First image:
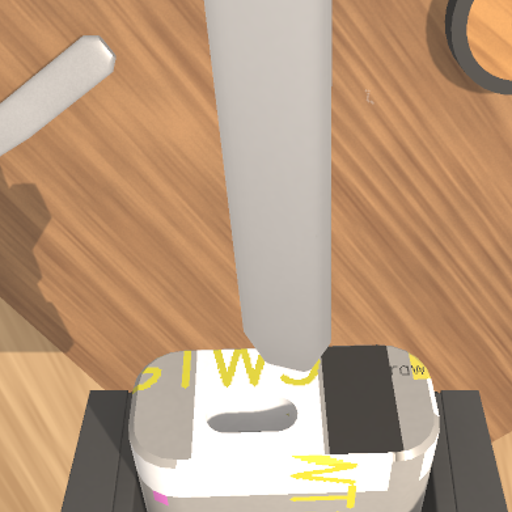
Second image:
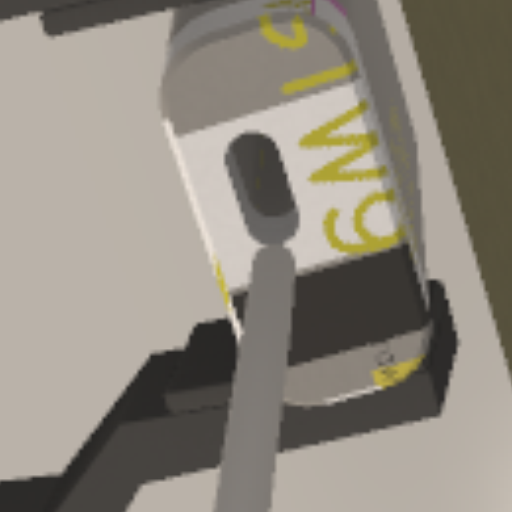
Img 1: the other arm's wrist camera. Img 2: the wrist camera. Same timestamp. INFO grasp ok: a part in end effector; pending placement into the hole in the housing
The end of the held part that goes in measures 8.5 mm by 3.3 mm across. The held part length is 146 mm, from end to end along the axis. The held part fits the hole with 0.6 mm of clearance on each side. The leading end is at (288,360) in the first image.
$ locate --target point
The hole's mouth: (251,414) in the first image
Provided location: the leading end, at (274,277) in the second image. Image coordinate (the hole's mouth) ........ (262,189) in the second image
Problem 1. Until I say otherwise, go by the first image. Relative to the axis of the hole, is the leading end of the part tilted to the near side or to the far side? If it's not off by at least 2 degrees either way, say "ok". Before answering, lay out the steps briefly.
If it were straight, the part would be seen about 40° from end-on
It's seen about 39° from end-on
Its back end leans 40 - 39 = 1° to the near side, so its leading end points to the far side
Final answer: ok
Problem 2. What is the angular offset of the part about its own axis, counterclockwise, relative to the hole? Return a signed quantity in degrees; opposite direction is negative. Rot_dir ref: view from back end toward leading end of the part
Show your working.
Across its leading end, its midline runs from (264,354) to (313,366)
Matched to the hole, that would run from (262,361) to (314,358)
So it's rolled about 21° clockwise
Final answer: -21
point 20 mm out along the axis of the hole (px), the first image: (243,276)
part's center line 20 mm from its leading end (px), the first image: (278,199)
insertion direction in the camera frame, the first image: [0.01, 0.70, 0.71]
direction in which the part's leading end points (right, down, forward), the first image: [0.04, 0.69, 0.72]
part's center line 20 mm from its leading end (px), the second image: (260,383)
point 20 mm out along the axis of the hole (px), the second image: (255,292)
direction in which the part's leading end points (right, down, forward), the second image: [0.09, -0.57, 0.82]
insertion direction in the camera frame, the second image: [0.06, -0.59, 0.80]
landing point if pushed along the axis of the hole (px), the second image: (276,233)
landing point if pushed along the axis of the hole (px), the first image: (288,413)
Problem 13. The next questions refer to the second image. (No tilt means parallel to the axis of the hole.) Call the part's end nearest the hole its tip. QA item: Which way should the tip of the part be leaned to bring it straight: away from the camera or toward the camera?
The tip should be leaned 2° toward the camera.
